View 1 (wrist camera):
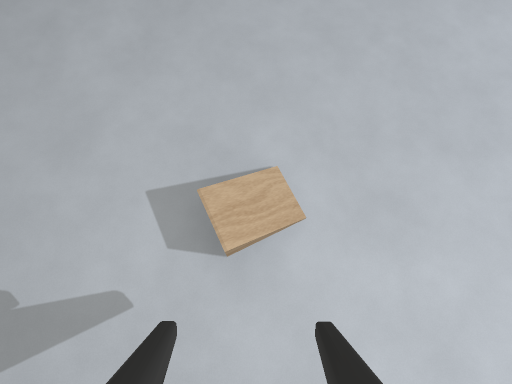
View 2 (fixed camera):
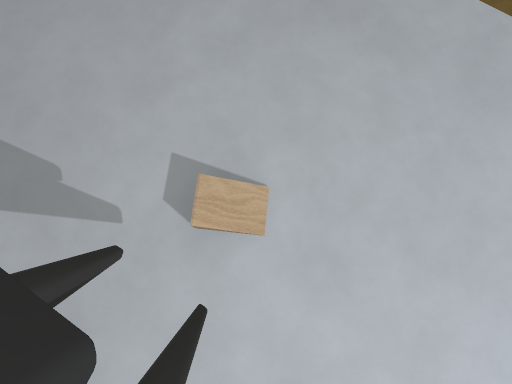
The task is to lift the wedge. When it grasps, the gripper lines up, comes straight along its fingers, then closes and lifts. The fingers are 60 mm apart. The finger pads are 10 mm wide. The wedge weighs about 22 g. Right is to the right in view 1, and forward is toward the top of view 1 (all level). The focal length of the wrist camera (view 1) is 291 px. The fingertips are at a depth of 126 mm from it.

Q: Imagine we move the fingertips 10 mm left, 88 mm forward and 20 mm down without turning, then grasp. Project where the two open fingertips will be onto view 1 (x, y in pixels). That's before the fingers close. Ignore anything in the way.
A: [181, 162] and [281, 164]

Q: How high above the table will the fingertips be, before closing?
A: 43 mm

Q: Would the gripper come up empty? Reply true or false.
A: true

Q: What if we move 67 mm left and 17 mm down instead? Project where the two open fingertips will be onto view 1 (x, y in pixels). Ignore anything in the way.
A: [44, 325] and [170, 325]

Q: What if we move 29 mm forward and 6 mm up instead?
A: [180, 258] and [315, 259]
